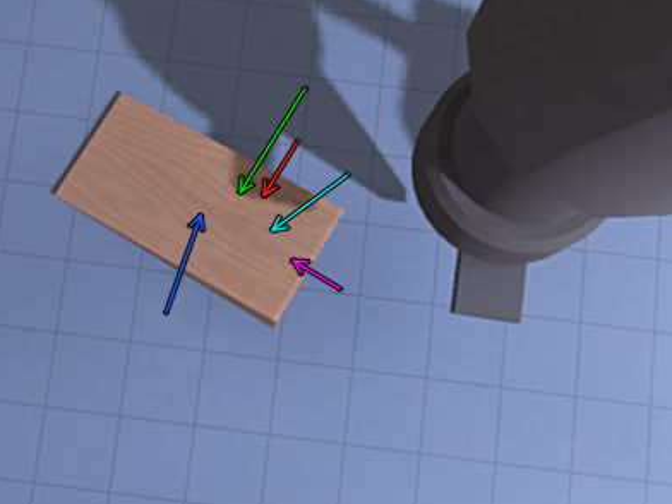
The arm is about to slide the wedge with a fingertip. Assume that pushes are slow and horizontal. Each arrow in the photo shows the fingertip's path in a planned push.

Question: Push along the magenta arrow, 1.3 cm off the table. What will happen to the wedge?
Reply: It slides along with almost no turn.
